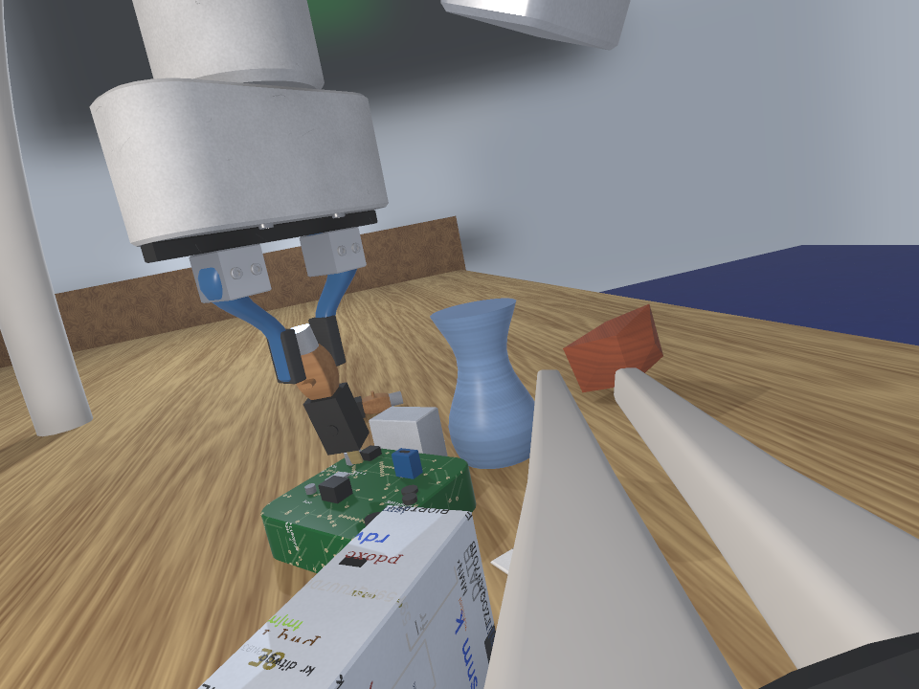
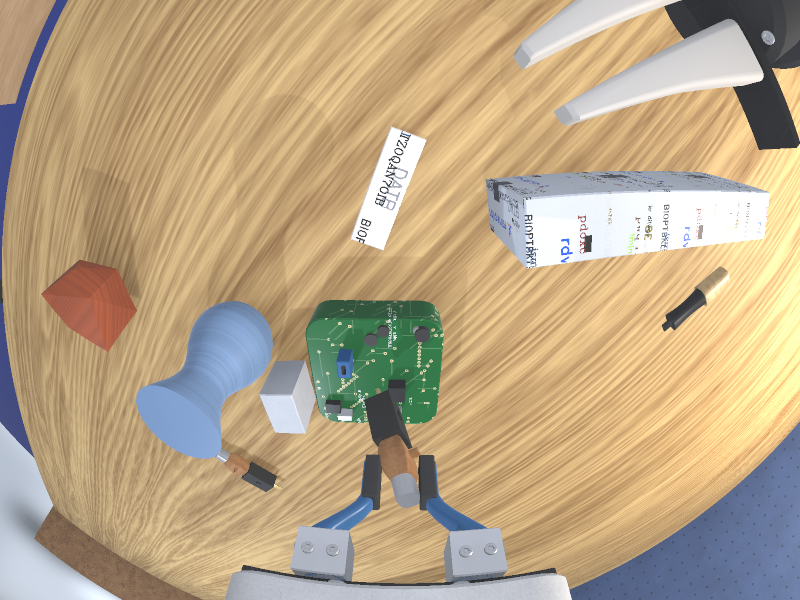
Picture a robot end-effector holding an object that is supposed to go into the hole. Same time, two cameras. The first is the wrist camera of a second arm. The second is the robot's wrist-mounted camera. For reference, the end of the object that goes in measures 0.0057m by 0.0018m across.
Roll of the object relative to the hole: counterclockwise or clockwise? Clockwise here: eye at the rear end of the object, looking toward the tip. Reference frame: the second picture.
counterclockwise
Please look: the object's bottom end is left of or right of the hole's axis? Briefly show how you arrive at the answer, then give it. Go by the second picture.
Tip at (378, 391), hole at (343, 370)
Gap along the axis ≈ 1.7 mm
Pushed straight in, it lands at (379, 389)
Its miss has a component of 37.9 px right
Scale that way ≈ 1.97 px/mm
Offset = 37.9 / 1.97 = 19.2 mm
Answer: right
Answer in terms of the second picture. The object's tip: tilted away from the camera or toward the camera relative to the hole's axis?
away
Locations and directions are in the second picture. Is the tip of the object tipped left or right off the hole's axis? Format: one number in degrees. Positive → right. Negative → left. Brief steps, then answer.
Tip at (378, 391)
50 mm back along its center line: (400, 468)
If it were straight, that would be at (372, 470)
The difference has a component of 27.1 px right
At about 2.47 px/mm, that's 27.1 / 2.47 = 11.0 mm
Its rear end leans asin(11.0 / 50) = 13° that way, so its tip points left
Answer: -13
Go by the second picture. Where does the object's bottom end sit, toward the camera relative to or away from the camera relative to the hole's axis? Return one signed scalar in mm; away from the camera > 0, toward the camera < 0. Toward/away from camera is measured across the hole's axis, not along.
8.7
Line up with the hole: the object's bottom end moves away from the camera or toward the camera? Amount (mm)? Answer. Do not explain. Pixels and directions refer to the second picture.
8.7 mm toward
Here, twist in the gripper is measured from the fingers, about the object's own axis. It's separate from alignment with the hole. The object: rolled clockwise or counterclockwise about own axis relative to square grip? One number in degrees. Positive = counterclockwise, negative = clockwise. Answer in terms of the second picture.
22
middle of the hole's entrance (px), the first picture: (404, 451)
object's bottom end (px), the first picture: (357, 462)
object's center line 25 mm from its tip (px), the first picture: (335, 415)
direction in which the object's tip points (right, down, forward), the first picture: [0.31, 0.87, 0.37]
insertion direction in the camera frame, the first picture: [0.19, 0.96, 0.20]
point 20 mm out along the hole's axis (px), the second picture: (337, 397)
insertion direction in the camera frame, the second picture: [0.01, -0.44, 0.90]
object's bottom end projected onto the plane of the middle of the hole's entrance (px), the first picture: (358, 466)
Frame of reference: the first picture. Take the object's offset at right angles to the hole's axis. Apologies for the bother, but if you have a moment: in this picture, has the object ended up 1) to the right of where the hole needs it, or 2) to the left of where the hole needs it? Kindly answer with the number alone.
2
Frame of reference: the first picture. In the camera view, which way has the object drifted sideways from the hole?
To the left
